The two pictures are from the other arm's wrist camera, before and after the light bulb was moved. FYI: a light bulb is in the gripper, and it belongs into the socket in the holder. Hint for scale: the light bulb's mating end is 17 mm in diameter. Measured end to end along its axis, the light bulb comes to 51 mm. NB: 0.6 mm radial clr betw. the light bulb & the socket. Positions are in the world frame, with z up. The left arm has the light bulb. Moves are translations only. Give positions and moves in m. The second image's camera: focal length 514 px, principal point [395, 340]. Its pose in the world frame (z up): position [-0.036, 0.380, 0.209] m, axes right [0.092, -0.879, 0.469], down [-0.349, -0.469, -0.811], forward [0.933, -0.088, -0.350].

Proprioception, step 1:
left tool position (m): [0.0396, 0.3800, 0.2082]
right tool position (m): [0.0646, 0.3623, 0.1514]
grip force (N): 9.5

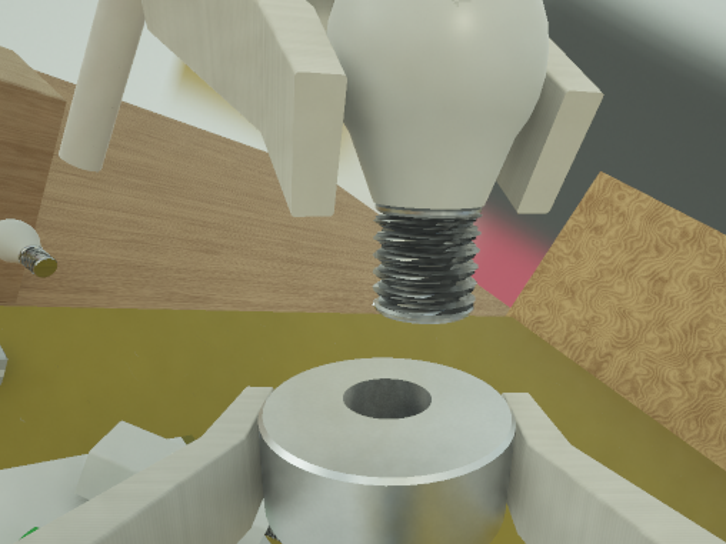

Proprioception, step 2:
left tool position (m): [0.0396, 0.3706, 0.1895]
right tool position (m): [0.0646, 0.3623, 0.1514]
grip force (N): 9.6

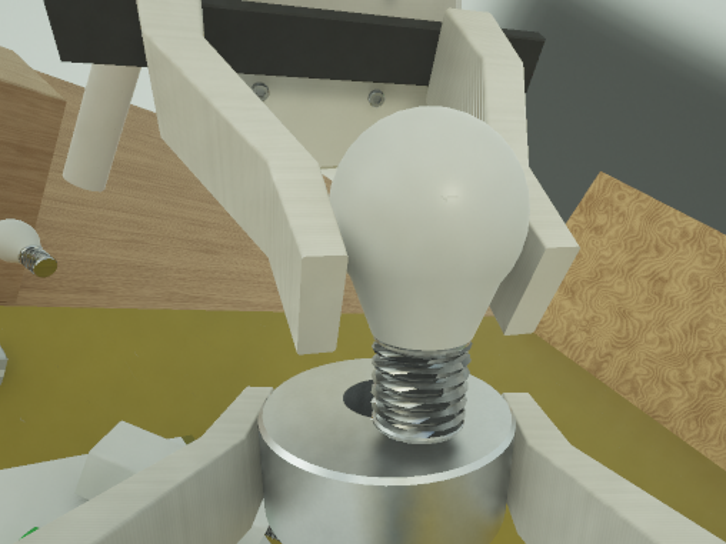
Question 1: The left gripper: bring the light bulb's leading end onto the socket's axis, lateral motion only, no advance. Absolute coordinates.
[0.0527, 0.3767, 0.1864]

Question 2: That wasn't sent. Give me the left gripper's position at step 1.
[0.0396, 0.3800, 0.2082]
